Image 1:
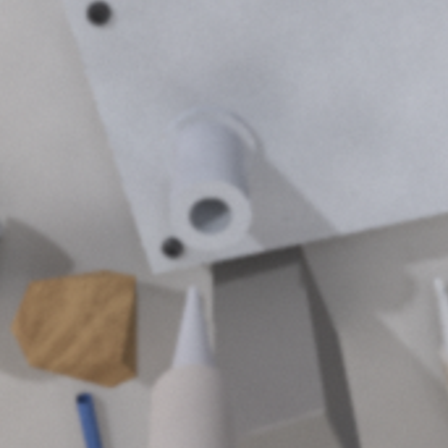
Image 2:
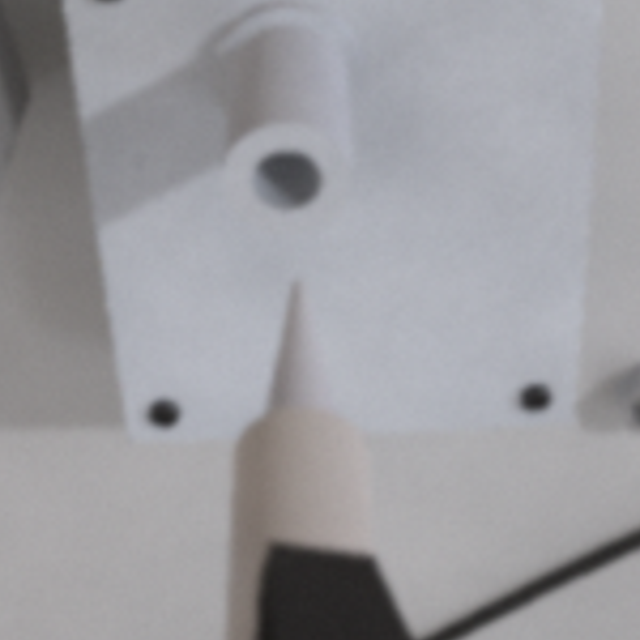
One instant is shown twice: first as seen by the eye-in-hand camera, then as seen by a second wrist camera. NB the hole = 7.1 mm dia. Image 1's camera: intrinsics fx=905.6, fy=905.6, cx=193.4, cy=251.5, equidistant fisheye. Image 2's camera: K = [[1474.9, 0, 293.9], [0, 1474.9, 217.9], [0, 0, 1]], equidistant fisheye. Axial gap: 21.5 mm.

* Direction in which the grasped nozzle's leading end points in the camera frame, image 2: [0.00, -0.54, 0.84]
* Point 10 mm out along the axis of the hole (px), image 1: (211,249)
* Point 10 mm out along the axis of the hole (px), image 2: (286,236)
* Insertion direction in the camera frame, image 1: [0.00, -0.54, 0.84]
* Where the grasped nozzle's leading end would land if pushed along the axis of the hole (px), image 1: (193,212)
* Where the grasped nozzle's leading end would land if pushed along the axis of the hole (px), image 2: (299,159)
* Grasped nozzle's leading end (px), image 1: (193,289)
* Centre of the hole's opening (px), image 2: (287,180)
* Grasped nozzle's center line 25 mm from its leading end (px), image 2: (300,482)
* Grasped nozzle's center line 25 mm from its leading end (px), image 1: (193,410)
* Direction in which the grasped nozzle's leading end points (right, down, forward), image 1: [0.00, -0.54, 0.84]

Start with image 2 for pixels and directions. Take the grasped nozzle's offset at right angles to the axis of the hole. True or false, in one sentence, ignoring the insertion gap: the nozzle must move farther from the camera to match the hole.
True, it must move farther from the camera.

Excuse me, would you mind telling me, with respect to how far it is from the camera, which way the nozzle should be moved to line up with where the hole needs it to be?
Farther from the camera
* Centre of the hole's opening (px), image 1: (210,216)
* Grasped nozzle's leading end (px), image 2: (299,285)

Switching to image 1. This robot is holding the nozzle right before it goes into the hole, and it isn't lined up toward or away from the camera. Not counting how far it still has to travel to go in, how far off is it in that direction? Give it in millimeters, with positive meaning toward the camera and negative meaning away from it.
+1 mm

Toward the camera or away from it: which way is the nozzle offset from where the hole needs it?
Toward
